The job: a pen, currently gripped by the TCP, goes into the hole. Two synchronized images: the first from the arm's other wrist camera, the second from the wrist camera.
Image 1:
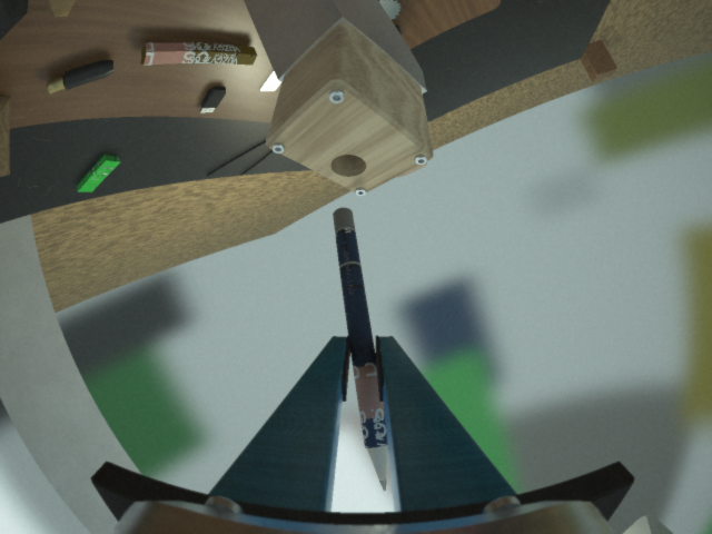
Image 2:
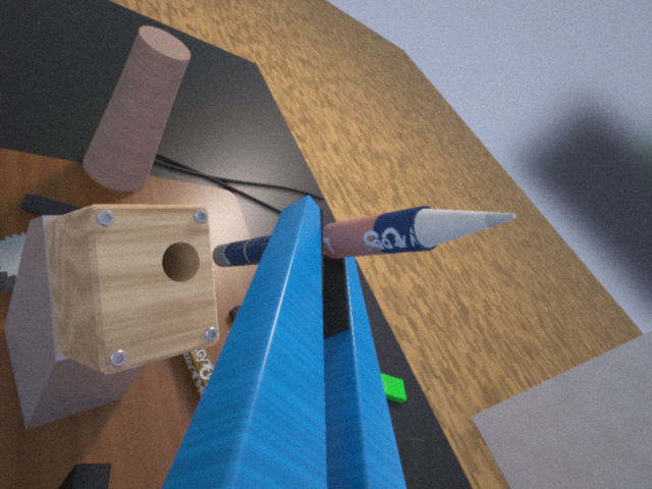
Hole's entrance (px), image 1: (348, 166)
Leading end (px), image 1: (342, 211)
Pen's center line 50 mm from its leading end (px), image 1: (358, 320)
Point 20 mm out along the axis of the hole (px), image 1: (347, 201)
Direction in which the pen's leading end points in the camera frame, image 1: [-0.15, -0.90, 0.42]
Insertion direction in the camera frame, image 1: [0.00, -0.94, 0.33]
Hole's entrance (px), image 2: (181, 262)
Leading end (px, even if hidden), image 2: (222, 255)
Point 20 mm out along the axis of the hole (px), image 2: (207, 260)
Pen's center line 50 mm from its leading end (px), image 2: (294, 246)
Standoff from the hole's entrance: 22.9 mm
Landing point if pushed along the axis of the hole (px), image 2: (191, 258)
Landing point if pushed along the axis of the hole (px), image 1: (343, 171)
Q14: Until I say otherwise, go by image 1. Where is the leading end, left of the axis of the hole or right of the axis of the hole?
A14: Left
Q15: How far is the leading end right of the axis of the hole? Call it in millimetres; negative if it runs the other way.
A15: -2.0
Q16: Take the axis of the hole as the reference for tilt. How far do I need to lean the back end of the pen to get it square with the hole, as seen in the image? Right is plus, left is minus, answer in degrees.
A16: -8.0°
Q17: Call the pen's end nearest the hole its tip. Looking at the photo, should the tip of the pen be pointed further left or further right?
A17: It should be pointed further right.
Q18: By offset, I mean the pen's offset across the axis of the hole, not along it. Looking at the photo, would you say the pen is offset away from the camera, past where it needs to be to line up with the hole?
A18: Yes
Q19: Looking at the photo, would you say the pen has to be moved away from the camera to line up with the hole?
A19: No
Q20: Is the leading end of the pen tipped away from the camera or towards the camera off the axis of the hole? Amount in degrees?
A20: Away, 6.3°
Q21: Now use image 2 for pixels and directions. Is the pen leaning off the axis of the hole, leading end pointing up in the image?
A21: No
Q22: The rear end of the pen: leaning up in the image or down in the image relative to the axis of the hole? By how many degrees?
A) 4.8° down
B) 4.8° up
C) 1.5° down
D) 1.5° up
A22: D
